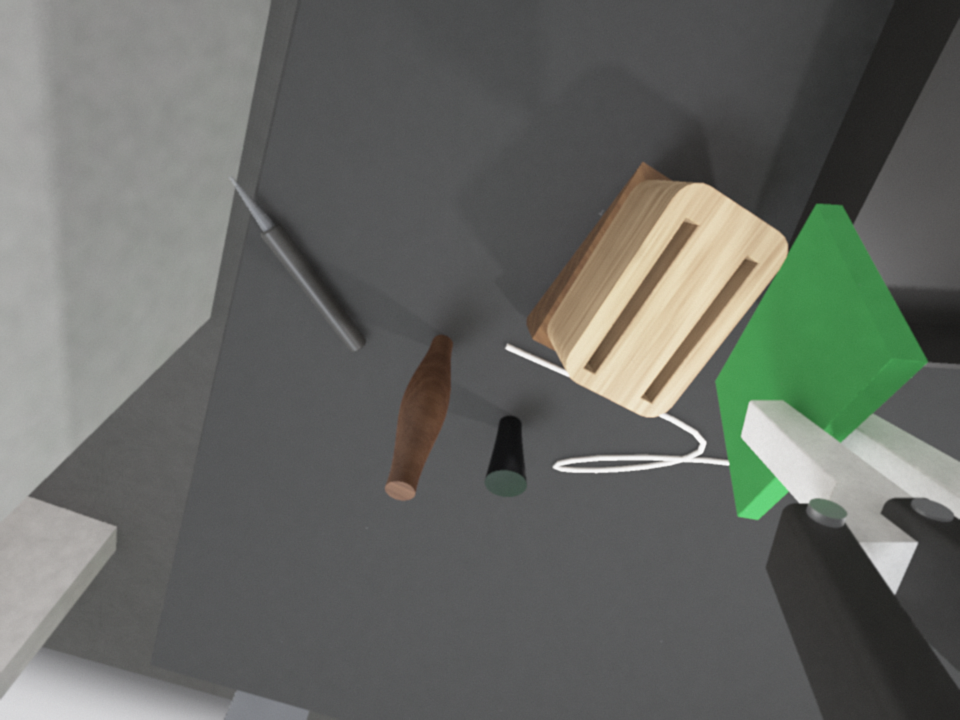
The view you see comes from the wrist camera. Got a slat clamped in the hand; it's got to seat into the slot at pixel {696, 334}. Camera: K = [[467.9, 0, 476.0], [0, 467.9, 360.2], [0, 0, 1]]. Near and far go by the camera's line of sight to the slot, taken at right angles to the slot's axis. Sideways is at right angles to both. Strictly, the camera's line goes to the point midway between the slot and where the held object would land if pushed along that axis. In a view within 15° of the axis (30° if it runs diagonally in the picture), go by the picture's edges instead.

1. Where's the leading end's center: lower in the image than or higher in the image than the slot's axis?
higher
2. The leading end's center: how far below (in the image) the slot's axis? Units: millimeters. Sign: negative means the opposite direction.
-17.7
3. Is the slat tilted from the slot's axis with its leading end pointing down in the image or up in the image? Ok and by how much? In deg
up, 30 degrees
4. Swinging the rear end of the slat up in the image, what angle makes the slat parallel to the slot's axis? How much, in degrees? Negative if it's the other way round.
30
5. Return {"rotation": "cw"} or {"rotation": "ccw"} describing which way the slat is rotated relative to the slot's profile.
{"rotation": "ccw"}
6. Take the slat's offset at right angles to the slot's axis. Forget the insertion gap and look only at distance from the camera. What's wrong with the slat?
Too close to the camera.
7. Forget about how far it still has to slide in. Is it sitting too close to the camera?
Yes
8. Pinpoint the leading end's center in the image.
(766, 309)
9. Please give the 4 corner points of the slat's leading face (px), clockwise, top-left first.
(816, 203), (841, 205), (732, 382), (715, 380)
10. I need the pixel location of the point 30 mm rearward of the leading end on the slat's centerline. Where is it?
(790, 394)
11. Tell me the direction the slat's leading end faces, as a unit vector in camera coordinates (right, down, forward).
[0.19, -0.75, 0.63]
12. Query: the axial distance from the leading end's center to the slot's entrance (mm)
47.5 mm
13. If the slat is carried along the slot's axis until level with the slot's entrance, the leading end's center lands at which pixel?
(689, 273)
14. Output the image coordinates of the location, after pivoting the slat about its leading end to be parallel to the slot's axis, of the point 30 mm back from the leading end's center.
(847, 348)
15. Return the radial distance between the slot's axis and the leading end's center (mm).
25.1 mm
